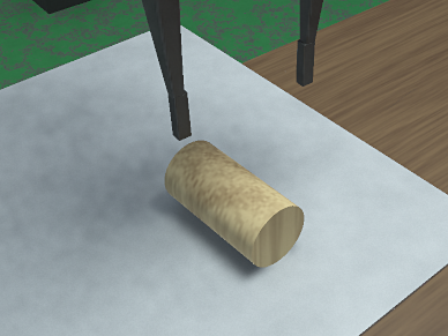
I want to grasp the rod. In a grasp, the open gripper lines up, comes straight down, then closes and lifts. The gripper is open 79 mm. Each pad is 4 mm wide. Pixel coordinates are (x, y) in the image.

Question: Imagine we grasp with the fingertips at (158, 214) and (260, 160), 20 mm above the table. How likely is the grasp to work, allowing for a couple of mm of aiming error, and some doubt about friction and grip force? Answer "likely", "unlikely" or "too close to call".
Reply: likely
